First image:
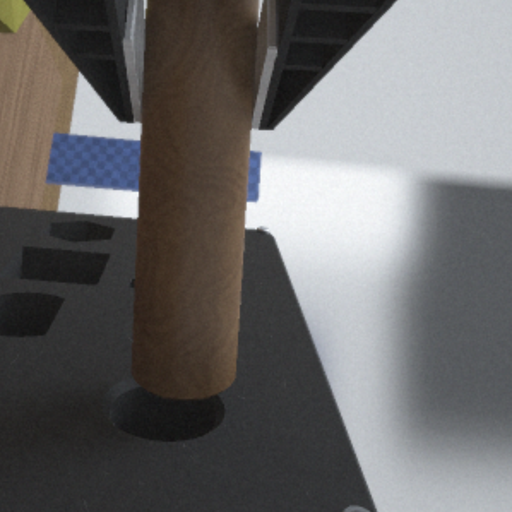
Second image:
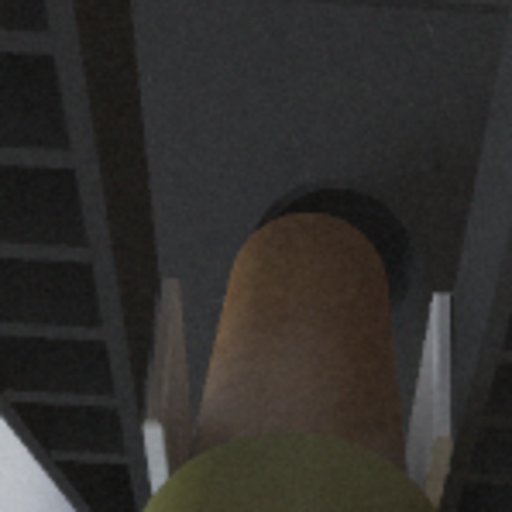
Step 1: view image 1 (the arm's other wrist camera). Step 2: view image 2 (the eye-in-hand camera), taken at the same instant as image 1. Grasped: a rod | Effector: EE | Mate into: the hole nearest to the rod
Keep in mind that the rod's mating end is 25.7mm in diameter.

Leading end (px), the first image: (183, 375)
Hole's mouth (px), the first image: (164, 404)
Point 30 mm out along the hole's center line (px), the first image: (174, 287)
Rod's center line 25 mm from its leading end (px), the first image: (188, 277)
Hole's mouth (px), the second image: (335, 269)
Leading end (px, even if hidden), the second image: (308, 289)
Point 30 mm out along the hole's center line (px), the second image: (327, 334)
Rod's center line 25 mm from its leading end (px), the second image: (305, 342)
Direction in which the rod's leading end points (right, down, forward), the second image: [0.02, -0.50, 0.86]
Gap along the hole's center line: 7.6 mm
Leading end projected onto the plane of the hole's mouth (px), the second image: (311, 274)
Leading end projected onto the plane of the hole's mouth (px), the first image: (180, 404)
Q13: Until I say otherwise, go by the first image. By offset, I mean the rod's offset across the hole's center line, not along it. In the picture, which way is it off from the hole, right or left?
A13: right
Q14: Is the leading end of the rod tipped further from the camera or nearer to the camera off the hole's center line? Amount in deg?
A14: 1 deg further
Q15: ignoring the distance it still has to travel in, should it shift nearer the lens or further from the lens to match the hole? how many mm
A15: nearer the lens, 1.1 mm
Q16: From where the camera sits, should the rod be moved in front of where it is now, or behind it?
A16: in front
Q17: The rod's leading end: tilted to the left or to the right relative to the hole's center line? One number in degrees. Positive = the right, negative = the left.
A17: 2
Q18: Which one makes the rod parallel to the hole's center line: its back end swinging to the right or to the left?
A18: Right
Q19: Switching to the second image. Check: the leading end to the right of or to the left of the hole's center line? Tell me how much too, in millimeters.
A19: 3.9 mm left
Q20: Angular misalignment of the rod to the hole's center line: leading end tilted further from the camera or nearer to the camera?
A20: Further
